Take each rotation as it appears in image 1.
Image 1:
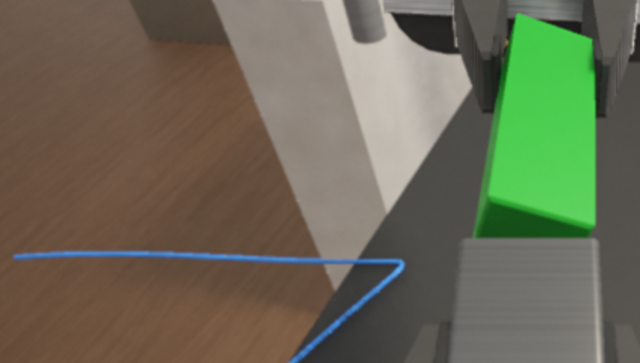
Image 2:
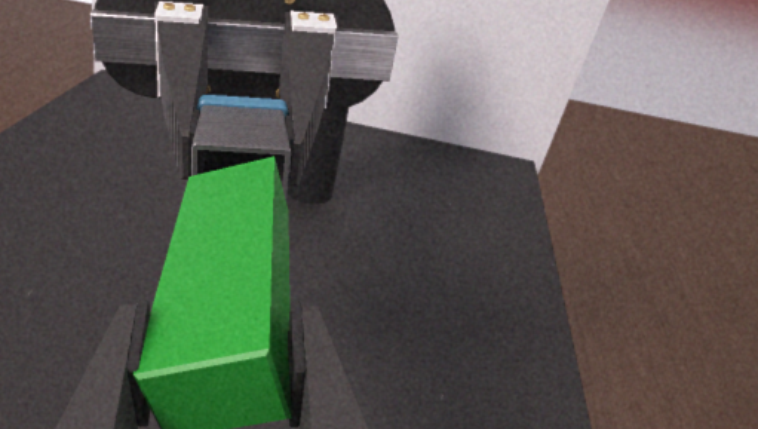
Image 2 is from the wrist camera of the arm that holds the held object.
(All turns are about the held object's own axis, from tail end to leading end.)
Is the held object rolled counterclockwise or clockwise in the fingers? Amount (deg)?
Clockwise, 15.8°

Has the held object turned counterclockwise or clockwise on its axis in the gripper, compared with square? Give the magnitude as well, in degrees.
Clockwise, 15.8°
